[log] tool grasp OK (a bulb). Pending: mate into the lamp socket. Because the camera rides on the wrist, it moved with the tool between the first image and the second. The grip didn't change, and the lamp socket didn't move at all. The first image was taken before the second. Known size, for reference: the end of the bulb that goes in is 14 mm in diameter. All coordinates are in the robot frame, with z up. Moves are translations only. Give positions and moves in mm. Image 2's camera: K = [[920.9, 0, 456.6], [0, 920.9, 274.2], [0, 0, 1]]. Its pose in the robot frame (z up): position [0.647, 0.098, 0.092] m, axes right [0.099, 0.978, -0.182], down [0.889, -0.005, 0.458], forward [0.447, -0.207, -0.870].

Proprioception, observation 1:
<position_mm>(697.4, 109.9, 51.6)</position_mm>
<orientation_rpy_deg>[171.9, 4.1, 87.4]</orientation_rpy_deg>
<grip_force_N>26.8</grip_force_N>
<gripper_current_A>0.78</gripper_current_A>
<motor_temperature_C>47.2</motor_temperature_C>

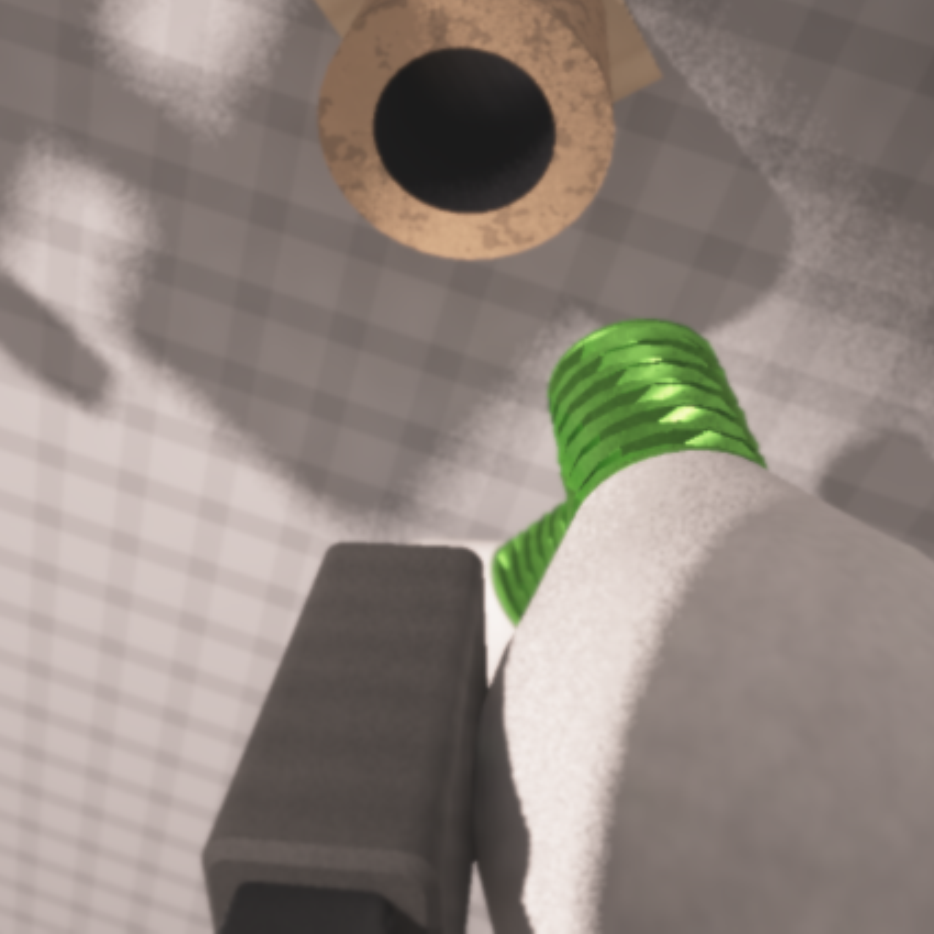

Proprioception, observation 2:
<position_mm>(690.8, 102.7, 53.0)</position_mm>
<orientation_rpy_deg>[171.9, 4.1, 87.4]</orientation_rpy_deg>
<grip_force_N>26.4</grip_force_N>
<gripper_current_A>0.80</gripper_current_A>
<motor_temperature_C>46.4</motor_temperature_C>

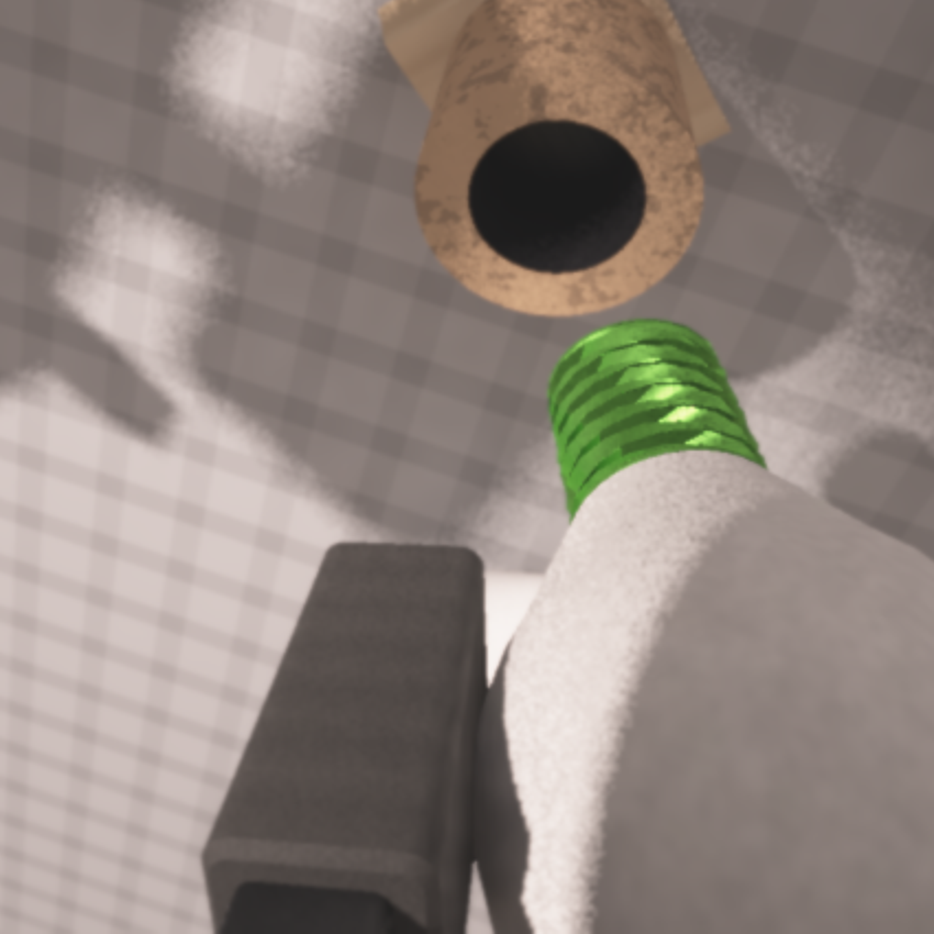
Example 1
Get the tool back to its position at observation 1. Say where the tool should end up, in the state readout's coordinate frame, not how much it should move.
(697.4, 109.9, 51.6)
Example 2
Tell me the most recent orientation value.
[171.9, 4.1, 87.4]
